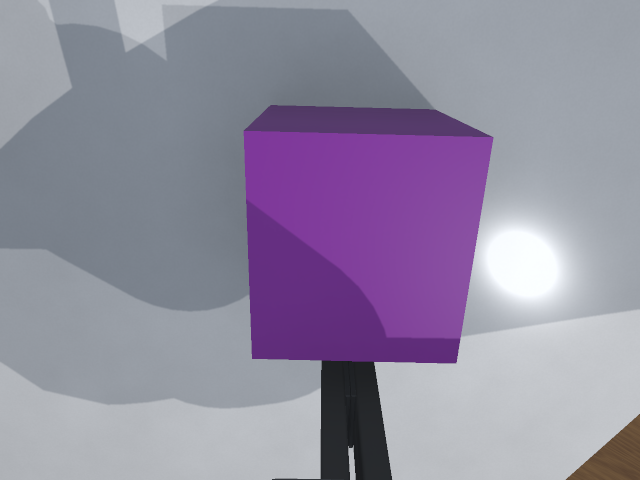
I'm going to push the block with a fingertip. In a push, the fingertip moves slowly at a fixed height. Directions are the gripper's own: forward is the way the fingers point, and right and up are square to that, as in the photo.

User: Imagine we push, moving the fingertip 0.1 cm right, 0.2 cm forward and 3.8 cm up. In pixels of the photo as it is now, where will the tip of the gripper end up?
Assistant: [352, 261]

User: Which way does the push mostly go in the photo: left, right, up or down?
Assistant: up

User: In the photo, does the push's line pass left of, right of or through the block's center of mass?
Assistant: Through it

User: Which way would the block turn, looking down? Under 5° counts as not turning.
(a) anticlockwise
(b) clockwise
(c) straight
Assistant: c

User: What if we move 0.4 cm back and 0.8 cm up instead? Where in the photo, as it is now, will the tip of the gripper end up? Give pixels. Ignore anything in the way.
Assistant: [346, 351]
